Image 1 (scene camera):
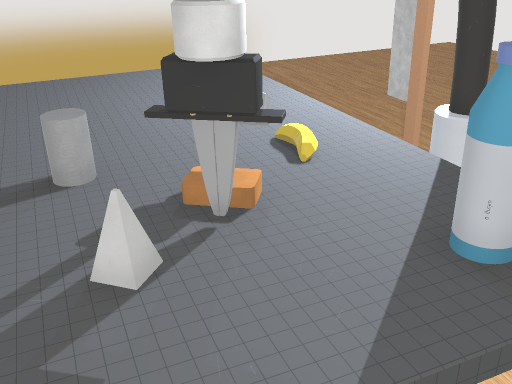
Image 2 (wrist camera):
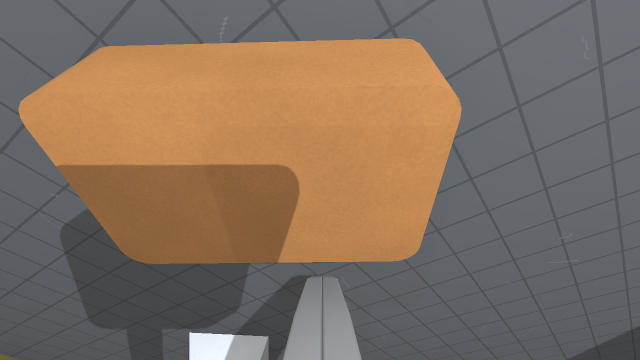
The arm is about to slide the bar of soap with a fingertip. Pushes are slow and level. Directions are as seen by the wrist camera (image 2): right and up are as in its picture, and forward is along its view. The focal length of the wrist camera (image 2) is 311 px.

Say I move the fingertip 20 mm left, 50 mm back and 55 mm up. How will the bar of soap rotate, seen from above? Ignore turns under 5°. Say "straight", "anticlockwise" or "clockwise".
straight
